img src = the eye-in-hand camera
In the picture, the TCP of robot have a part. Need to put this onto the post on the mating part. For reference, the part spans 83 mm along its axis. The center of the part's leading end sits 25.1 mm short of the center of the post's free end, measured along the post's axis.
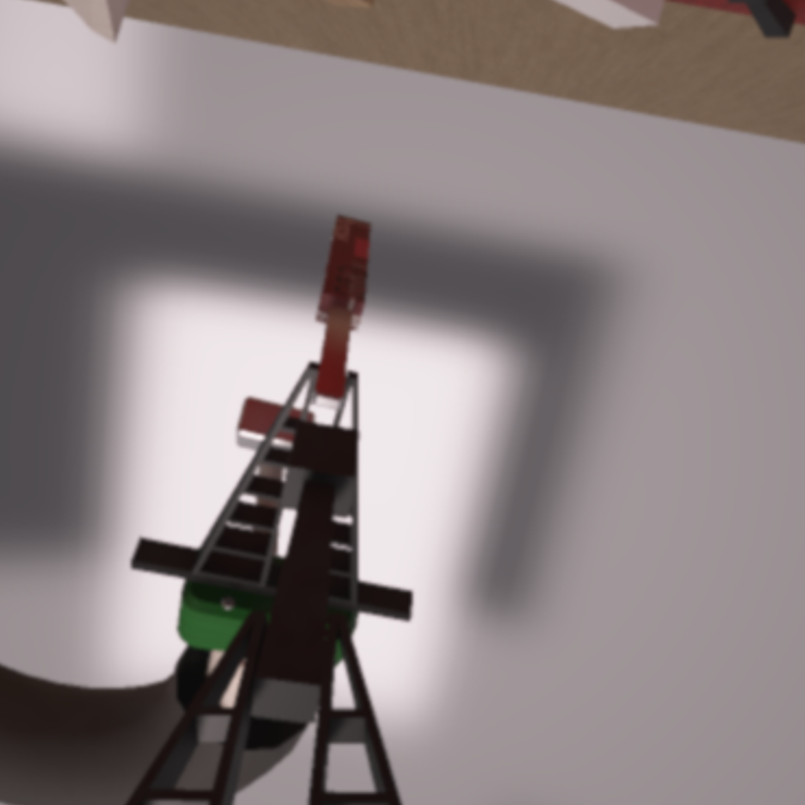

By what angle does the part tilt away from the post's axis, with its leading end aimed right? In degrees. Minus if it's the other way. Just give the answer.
1

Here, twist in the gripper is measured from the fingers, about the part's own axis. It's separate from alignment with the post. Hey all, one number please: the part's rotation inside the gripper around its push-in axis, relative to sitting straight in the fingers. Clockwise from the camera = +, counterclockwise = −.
9°

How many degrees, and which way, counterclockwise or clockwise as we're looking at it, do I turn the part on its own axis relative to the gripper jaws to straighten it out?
9 degrees counterclockwise

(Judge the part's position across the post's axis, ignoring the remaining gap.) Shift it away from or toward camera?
Away

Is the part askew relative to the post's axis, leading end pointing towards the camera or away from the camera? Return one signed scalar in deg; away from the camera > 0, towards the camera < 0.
0

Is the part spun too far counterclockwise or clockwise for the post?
Counterclockwise

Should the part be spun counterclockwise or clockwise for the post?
Clockwise

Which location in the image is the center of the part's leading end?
[325, 444]

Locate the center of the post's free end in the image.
[327, 402]

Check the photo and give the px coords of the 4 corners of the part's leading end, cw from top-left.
[297, 418], [360, 429], [352, 468], [291, 458]

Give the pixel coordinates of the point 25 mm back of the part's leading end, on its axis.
[316, 500]

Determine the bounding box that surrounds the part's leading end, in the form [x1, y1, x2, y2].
[291, 418, 360, 468]

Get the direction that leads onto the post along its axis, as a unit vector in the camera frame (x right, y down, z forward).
[0.00, -0.56, 0.83]

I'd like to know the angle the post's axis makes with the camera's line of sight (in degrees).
31

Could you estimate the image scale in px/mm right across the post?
3.3

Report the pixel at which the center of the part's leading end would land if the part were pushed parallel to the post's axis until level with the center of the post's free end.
[331, 398]

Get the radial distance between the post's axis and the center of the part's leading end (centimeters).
0.21
